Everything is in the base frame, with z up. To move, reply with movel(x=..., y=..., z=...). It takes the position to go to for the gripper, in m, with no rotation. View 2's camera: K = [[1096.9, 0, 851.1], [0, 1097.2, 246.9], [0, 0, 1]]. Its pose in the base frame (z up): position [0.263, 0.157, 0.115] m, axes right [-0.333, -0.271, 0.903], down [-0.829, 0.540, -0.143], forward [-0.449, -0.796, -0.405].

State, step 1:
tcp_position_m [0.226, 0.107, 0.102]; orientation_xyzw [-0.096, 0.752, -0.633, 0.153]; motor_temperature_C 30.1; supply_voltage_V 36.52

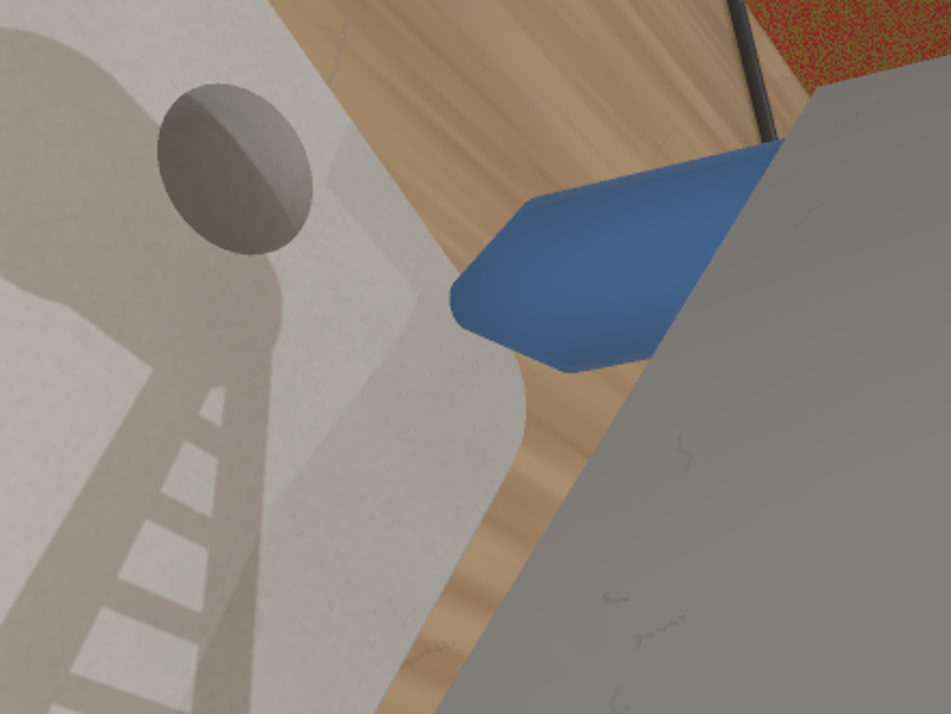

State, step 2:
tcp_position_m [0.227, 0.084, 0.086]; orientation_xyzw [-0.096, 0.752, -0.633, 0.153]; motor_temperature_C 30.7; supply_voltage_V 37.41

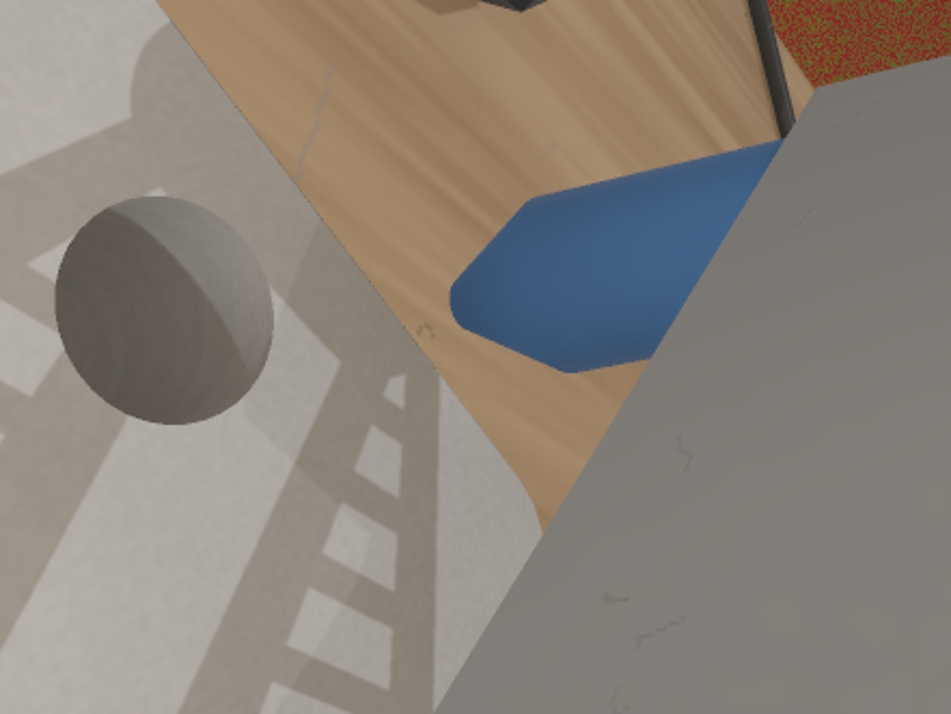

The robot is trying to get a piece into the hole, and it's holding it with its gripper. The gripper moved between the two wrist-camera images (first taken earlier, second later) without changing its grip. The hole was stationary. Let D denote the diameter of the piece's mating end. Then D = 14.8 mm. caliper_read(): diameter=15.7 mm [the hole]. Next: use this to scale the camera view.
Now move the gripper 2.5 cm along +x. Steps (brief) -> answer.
Now at [0.227, 0.084, 0.086]
Move by [0.025, 0.000, 0.000]
x: 0.227 + 0.025 = 0.252
y: 0.084 + 0.000 = 0.084
z: 0.086 + 0.000 = 0.086
Final answer: movel(x=0.252, y=0.084, z=0.086)
